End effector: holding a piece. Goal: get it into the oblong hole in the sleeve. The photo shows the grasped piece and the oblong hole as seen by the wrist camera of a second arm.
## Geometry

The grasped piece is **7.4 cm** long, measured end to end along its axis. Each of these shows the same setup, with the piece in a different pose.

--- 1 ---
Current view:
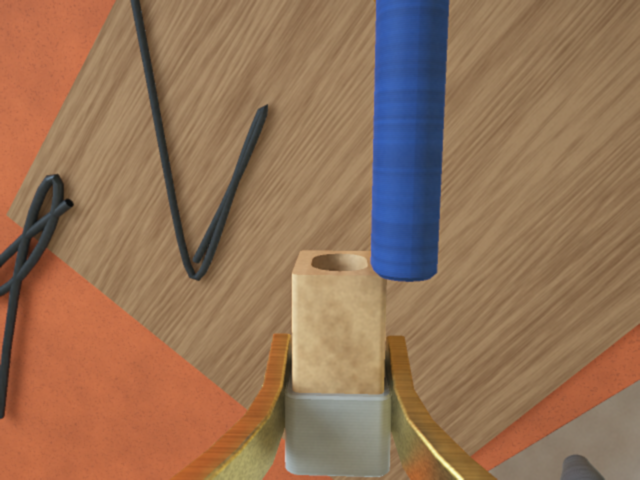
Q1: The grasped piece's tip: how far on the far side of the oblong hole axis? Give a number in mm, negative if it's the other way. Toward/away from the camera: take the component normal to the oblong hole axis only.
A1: -11.9
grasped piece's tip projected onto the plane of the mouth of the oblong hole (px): (402, 278)

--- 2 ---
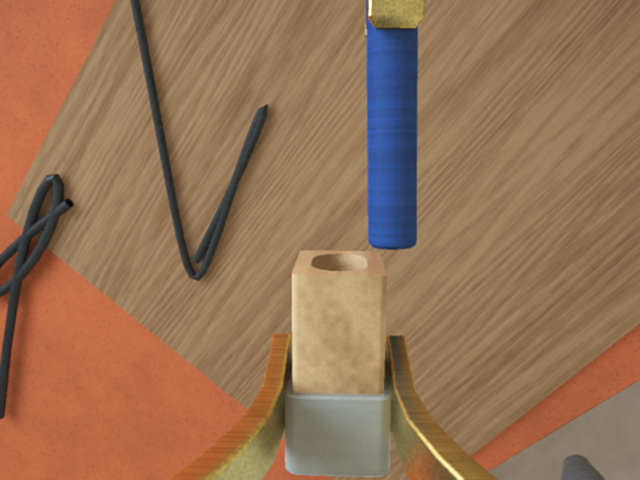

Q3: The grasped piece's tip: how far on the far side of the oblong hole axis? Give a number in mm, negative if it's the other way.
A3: +17.6
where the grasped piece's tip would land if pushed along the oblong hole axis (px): (391, 246)
